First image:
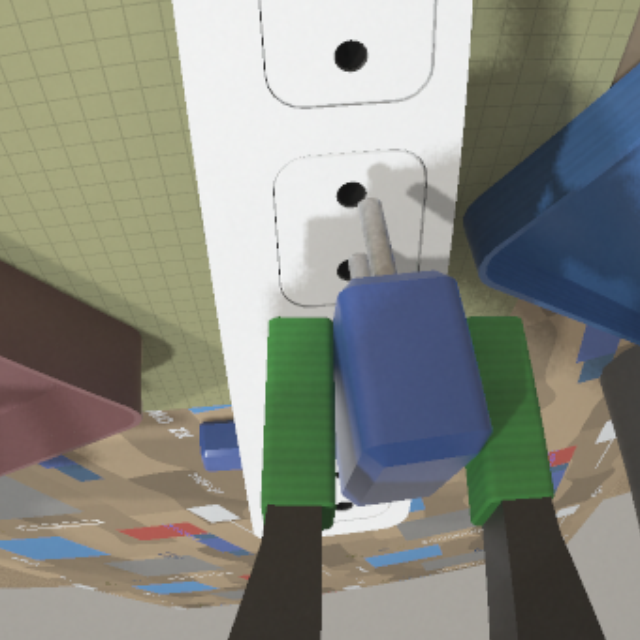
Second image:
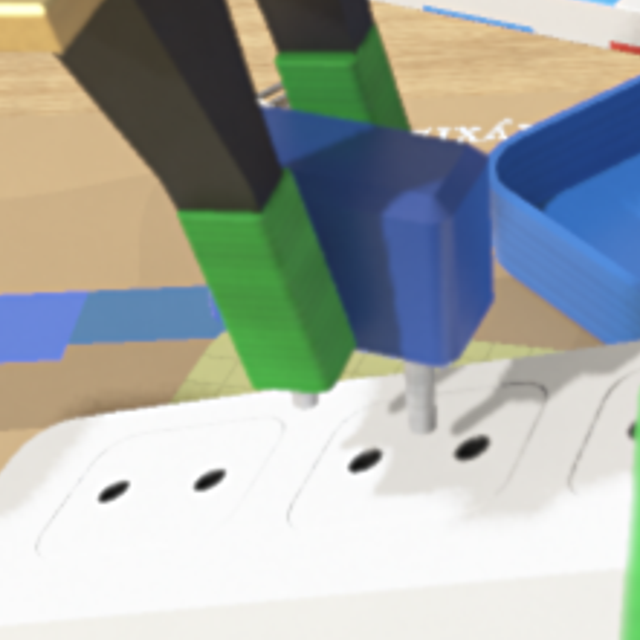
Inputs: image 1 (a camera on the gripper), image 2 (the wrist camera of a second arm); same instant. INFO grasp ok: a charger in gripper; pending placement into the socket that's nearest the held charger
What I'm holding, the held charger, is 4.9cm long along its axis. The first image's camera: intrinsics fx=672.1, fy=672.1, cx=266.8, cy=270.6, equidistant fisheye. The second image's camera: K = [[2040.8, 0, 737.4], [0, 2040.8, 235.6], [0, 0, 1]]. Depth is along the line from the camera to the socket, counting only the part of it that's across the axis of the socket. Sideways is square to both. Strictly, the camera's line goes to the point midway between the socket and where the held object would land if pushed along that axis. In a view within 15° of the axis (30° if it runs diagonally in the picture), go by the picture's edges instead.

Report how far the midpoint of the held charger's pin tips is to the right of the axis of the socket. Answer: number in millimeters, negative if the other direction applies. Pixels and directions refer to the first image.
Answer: 2.4

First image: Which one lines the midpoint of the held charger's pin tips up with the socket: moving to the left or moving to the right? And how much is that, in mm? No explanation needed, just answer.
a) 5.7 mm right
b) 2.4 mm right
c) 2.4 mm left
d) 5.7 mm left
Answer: c

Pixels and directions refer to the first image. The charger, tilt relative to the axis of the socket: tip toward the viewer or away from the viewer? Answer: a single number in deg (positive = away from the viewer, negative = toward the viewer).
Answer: -21

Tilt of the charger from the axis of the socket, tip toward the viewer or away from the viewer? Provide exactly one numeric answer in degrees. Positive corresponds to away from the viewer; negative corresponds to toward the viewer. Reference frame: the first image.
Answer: -21

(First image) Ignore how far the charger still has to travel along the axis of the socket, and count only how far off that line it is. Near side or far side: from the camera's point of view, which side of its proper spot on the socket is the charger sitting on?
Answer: Near side

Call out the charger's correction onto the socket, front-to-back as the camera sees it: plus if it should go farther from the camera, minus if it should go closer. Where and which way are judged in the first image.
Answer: +5.7 mm
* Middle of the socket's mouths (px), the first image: [351, 234]
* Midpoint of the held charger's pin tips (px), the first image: [363, 231]
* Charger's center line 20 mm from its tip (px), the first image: [382, 326]
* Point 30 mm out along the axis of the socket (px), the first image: [380, 335]
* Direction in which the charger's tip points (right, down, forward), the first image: [-0.10, -0.86, 0.49]
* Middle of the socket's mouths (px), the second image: [417, 454]
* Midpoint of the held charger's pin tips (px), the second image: [364, 415]
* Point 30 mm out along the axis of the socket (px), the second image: [334, 298]
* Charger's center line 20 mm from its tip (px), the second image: [355, 311]
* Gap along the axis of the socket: 7.9 mm
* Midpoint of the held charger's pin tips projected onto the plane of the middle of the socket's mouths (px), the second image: [385, 455]
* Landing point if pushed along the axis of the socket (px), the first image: [355, 208]

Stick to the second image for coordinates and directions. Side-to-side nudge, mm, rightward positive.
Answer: 4.3 mm
